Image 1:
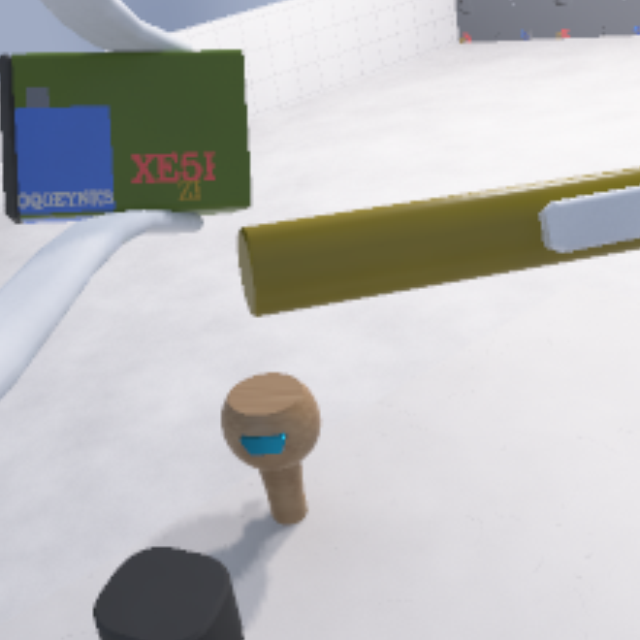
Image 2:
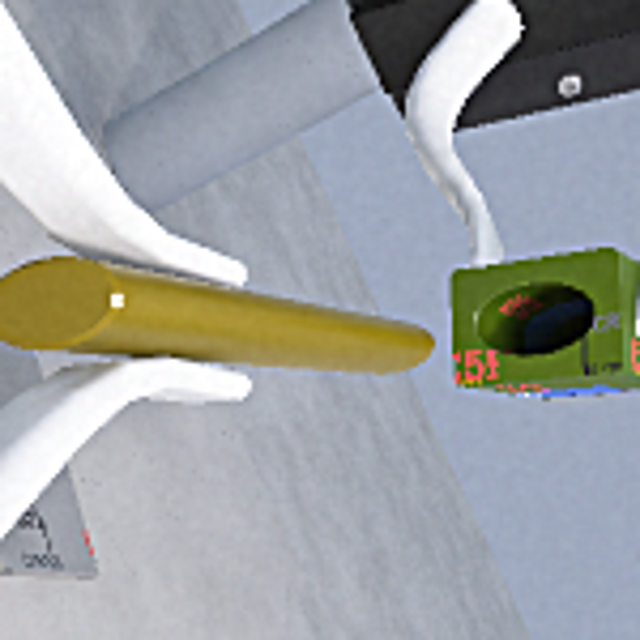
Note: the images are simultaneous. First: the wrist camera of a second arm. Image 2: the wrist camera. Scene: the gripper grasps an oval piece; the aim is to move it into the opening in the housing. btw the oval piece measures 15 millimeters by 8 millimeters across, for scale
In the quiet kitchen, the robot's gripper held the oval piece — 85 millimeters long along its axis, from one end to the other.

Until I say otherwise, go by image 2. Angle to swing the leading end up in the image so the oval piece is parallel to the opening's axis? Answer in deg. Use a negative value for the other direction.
-1
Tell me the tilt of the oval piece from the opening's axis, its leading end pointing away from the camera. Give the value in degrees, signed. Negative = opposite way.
6
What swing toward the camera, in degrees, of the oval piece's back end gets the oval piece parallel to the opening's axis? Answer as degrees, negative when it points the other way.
-6
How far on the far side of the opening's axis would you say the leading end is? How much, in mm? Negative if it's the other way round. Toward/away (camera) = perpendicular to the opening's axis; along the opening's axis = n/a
20.3
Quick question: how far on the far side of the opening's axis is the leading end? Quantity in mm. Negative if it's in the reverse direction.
20.3
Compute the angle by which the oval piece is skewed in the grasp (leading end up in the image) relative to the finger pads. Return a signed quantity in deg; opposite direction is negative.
3
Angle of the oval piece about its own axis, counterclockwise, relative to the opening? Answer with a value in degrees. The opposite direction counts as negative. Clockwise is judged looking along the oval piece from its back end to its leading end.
0
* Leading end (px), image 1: [245, 272]
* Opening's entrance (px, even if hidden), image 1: [235, 136]
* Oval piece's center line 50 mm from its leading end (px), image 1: [515, 228]
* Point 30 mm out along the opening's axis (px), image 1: [410, 130]
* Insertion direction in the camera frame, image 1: [-0.99, 0.05, -0.15]
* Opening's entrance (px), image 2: [532, 319]
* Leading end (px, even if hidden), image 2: [387, 348]
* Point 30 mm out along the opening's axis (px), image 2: [449, 292]
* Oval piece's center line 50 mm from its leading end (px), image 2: [235, 328]
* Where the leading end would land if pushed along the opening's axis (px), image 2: [390, 348]
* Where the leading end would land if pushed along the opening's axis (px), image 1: [240, 273]
